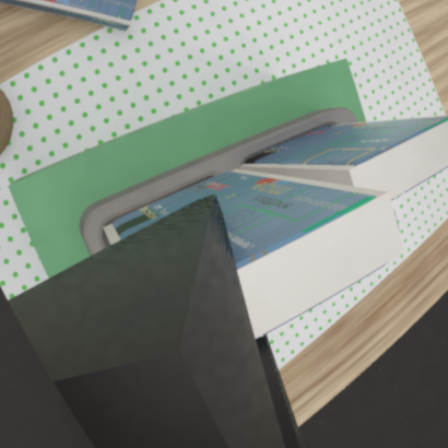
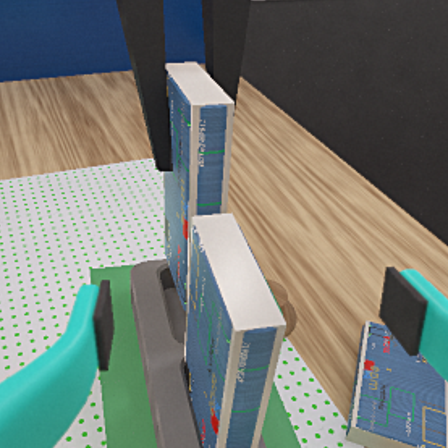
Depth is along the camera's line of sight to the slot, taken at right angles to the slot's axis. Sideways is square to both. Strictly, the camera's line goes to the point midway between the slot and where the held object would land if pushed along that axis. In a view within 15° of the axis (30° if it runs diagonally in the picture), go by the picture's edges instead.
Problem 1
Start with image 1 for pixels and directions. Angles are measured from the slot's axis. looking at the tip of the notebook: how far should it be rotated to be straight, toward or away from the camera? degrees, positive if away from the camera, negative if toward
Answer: -3°

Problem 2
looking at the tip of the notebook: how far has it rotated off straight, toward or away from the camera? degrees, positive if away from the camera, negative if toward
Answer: +3°

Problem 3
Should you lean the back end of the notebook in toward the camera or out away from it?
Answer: away

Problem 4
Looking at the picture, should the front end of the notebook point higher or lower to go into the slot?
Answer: lower

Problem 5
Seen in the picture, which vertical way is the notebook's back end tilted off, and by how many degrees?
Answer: Down, 3°

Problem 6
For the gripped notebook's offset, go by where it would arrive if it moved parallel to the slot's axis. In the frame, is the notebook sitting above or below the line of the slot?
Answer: Above

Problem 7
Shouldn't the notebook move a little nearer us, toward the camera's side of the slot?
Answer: No

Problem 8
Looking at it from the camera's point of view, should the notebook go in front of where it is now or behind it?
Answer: behind

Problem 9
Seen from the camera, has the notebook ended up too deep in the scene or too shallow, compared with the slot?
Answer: Too shallow
